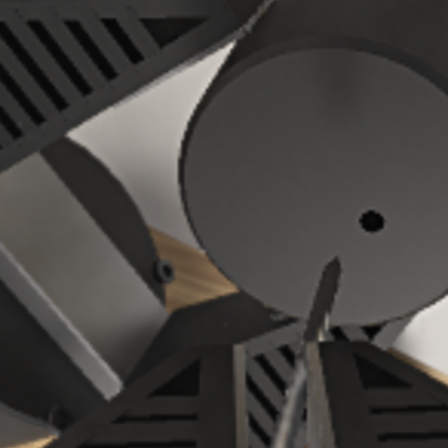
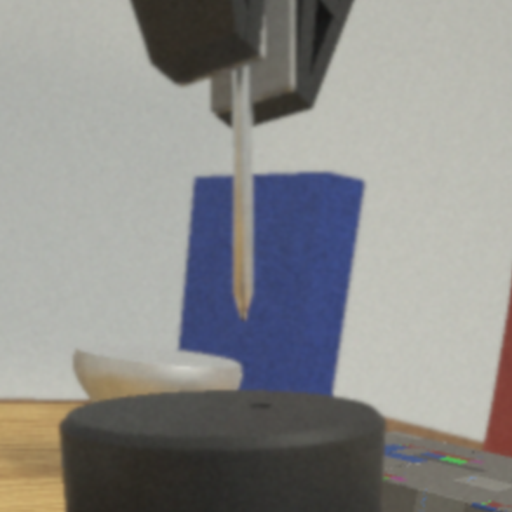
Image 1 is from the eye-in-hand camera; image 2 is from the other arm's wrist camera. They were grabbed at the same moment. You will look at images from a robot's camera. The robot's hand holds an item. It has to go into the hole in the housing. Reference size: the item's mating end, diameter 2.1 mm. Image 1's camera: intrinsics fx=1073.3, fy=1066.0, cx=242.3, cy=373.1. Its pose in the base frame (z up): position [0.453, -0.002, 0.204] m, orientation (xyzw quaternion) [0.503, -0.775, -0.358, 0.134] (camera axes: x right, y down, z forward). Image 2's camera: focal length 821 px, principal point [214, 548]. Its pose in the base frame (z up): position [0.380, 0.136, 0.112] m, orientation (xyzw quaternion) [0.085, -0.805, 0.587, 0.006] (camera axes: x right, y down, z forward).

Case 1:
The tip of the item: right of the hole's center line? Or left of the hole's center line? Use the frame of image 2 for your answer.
left
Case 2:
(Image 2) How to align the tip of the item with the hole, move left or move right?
right
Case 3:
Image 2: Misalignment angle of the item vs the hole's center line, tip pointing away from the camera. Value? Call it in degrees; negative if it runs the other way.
0
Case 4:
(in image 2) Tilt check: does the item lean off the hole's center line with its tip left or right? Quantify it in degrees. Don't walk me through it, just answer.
0°
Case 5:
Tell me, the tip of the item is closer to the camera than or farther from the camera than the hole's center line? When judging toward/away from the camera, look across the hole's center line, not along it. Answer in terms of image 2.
closer
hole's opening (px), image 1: [372, 221]
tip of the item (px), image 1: [337, 257]
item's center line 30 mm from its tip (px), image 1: [286, 427]
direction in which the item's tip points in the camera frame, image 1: [0.22, -0.60, 0.77]
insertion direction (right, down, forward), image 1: [0.22, -0.60, 0.77]
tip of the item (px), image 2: [243, 321]
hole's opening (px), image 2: [260, 405]
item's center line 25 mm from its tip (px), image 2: [242, 81]
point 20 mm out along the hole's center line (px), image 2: [261, 232]
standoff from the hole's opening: 10 mm
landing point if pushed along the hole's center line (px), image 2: [243, 408]
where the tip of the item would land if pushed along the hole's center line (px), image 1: [349, 213]
